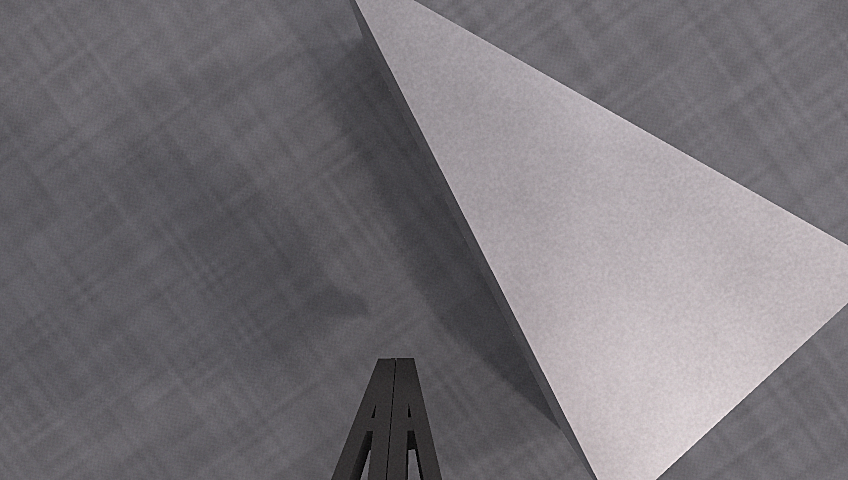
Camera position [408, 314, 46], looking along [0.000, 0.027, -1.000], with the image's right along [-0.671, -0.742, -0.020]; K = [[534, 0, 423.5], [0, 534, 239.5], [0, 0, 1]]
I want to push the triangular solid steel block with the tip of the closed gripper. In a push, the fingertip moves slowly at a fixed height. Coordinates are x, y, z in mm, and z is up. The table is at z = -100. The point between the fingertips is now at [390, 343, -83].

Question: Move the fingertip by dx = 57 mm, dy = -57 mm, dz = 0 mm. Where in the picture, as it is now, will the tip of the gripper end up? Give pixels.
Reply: [412, 31]

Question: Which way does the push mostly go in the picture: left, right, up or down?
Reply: up

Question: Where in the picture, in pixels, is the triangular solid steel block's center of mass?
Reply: [579, 243]

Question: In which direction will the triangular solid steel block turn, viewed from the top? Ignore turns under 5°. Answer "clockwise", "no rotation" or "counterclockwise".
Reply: clockwise
